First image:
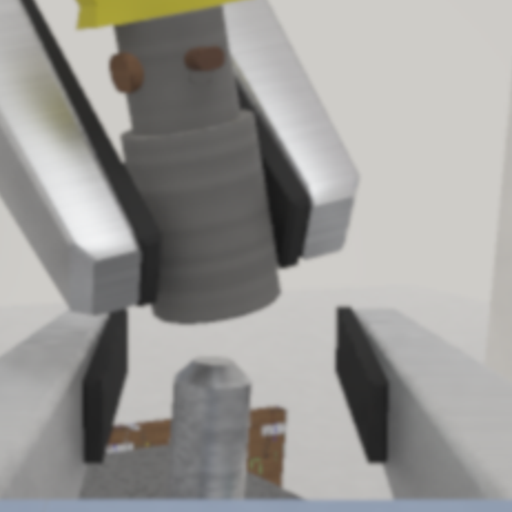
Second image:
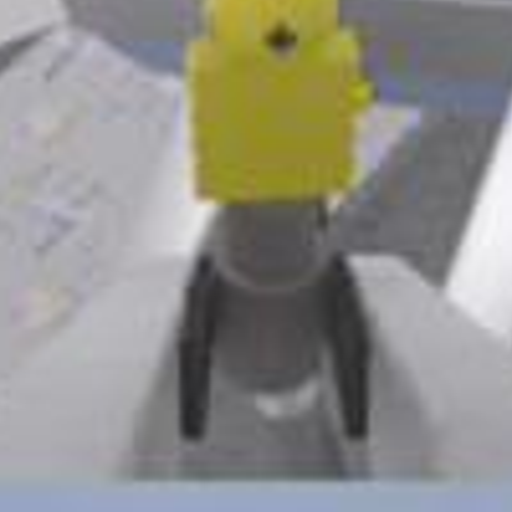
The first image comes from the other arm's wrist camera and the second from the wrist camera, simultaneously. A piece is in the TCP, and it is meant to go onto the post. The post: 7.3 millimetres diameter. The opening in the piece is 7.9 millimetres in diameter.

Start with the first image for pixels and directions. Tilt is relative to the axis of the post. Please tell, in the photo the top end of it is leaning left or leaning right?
left
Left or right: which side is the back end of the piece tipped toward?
Left
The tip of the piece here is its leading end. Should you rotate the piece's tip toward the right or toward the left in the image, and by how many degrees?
Toward the left, 13°
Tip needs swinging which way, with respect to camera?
Toward the camera.
